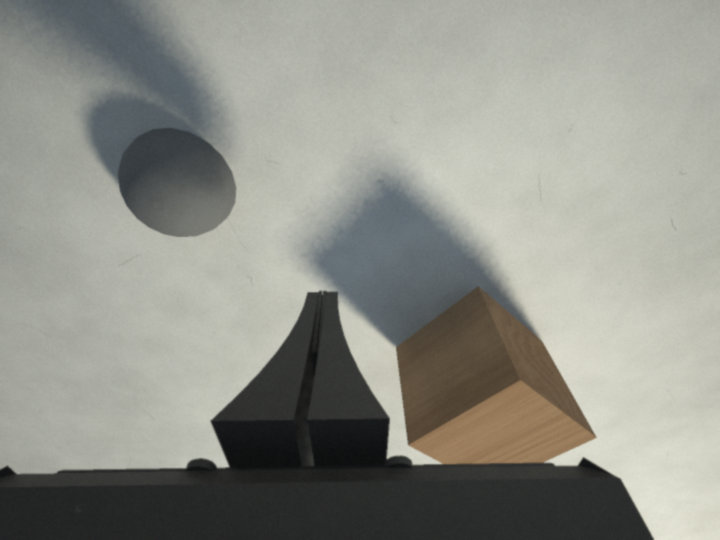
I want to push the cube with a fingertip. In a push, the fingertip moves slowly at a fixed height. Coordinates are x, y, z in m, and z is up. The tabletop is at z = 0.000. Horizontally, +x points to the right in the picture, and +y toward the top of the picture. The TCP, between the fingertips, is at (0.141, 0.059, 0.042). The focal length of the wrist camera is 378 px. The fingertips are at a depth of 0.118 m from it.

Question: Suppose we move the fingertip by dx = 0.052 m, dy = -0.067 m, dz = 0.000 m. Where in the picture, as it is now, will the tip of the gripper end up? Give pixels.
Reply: (459, 432)

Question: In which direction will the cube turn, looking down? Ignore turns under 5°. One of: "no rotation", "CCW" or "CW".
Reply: CCW
